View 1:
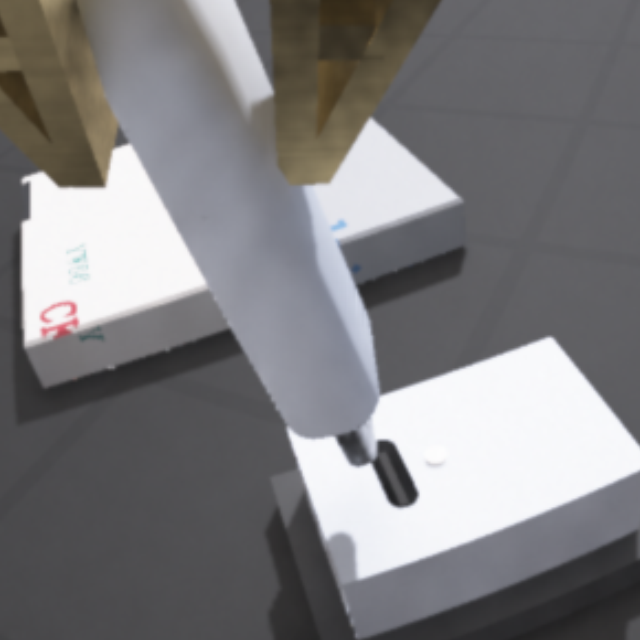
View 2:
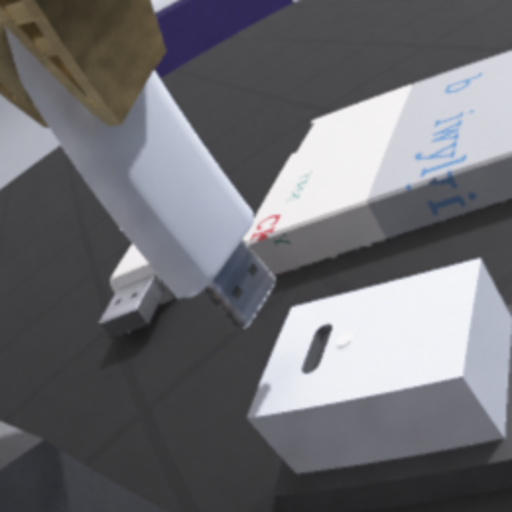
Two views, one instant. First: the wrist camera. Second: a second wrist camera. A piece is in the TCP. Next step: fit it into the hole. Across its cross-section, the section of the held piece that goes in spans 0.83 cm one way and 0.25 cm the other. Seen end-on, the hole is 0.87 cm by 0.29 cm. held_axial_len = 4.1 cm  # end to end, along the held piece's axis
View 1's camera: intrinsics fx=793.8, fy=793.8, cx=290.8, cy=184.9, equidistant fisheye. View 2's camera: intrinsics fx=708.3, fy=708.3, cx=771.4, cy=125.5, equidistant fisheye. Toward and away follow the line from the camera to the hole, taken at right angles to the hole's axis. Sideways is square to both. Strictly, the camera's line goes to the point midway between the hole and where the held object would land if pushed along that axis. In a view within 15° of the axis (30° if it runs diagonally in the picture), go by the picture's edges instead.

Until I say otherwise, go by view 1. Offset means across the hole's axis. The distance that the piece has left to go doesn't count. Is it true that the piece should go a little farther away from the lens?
Yes
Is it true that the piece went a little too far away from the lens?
No
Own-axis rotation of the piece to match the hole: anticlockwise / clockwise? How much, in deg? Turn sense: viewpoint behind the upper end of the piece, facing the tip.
anticlockwise, 13.2 degrees
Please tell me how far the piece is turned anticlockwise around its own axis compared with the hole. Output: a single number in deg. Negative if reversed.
-13.2
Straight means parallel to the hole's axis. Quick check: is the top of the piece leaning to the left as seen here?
Yes.
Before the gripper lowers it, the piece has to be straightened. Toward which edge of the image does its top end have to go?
Right
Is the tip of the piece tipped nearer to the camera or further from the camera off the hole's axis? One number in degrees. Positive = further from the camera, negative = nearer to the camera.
2.4
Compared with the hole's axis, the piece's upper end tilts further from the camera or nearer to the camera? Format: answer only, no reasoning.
nearer
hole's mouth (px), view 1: (392, 472)
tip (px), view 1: (359, 428)
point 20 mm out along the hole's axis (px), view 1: (364, 300)
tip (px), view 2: (258, 304)
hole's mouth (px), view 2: (317, 347)
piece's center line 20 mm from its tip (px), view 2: (145, 162)
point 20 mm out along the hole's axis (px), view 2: (228, 208)
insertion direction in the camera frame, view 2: [0.18, 0.86, 0.48]
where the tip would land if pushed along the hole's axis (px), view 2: (298, 360)
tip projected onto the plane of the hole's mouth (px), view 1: (371, 493)
